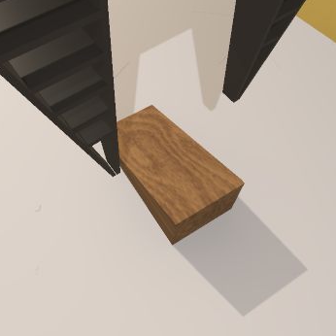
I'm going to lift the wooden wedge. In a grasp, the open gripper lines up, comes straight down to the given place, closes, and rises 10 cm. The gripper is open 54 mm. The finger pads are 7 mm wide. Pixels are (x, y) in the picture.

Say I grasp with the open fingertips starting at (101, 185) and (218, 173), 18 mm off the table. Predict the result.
A finger hits the wooden wedge on the way in.
